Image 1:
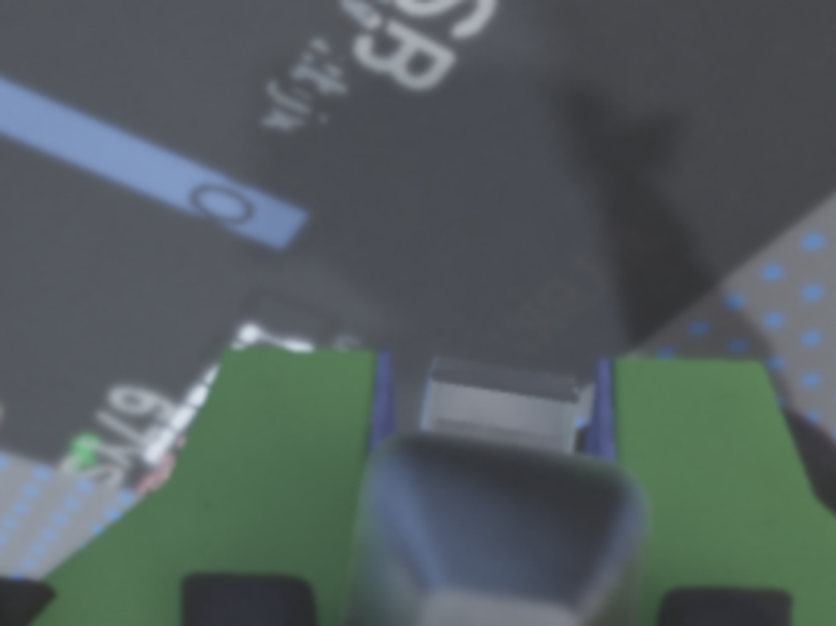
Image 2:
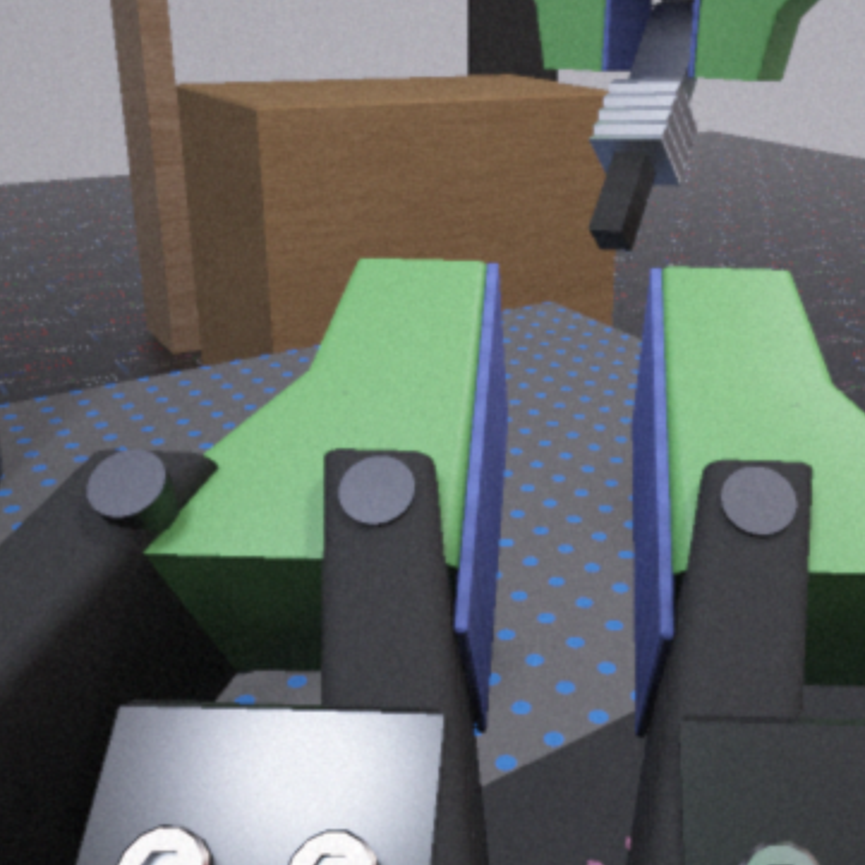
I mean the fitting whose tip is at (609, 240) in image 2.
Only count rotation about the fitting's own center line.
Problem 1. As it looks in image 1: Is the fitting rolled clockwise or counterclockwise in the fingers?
clockwise

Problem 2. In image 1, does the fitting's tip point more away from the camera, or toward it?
away

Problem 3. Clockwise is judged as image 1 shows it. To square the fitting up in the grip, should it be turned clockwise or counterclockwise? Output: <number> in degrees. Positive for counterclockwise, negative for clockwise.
7
